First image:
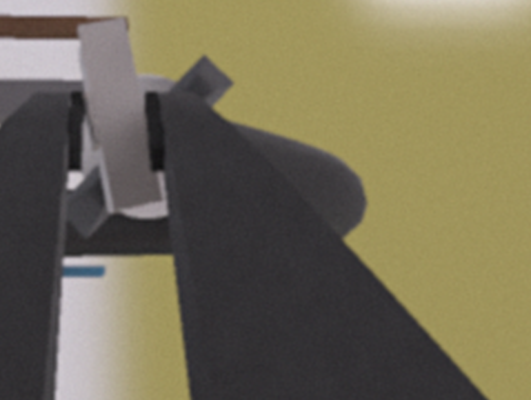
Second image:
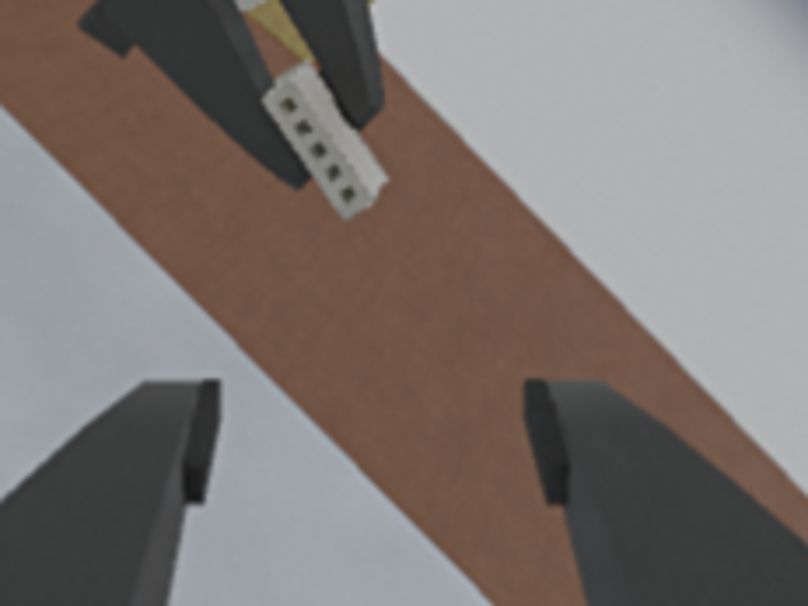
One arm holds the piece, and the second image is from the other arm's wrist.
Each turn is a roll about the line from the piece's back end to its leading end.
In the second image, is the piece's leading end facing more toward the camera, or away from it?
toward
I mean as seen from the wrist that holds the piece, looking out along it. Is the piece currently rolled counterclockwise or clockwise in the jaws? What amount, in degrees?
counterclockwise, 11°
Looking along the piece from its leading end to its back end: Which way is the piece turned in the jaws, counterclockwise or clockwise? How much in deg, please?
clockwise, 11°
